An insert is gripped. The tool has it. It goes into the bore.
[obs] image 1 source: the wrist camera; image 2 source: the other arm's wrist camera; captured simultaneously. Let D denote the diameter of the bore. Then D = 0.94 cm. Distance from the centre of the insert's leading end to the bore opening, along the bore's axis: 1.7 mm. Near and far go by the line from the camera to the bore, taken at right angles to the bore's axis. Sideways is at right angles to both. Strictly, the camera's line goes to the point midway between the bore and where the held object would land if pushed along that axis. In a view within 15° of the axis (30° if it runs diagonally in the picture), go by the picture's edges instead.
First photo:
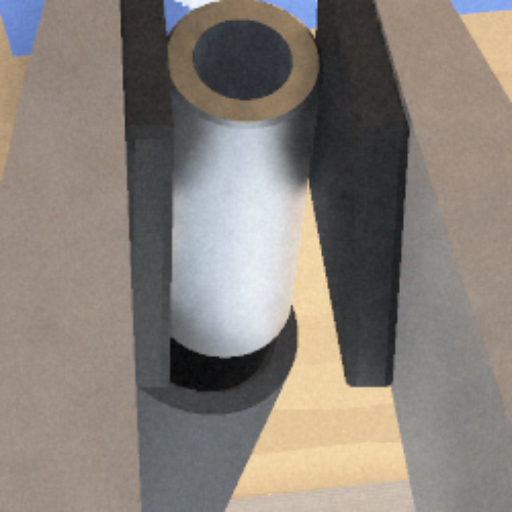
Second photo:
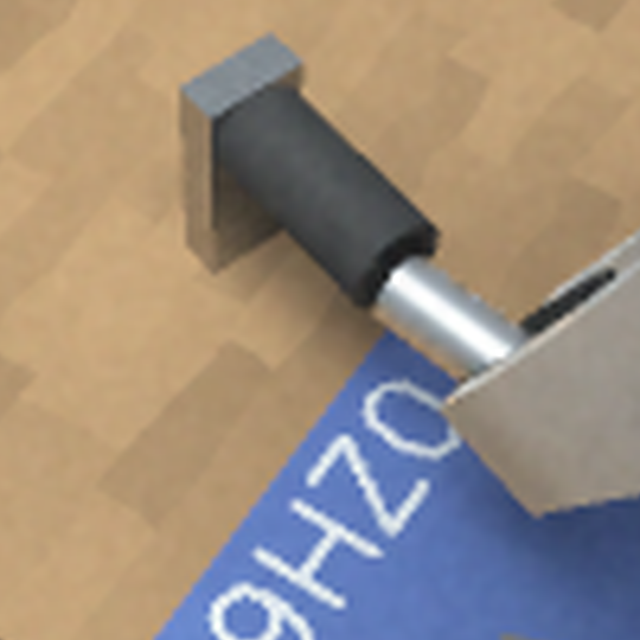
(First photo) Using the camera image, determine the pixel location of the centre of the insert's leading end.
(221, 293)
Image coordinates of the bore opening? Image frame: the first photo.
(200, 321)
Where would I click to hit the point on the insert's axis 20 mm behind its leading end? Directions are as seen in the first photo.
(238, 110)
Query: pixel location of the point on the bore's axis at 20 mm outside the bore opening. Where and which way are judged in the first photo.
(269, 147)
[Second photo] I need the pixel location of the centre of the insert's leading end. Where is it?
(399, 287)
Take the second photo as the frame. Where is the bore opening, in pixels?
(397, 266)
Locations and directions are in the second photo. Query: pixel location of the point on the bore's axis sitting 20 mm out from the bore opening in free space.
(516, 385)
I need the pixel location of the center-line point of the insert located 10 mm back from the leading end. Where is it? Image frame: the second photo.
(467, 337)
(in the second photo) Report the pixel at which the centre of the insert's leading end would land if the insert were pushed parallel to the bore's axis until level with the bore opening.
(389, 277)
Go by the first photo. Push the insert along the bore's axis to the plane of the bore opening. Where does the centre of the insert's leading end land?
(215, 307)
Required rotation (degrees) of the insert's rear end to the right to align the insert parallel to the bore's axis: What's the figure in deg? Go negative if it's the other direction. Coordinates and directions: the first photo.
+8.6
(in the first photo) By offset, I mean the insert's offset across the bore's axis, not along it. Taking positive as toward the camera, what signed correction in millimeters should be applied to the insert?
+1.5 mm
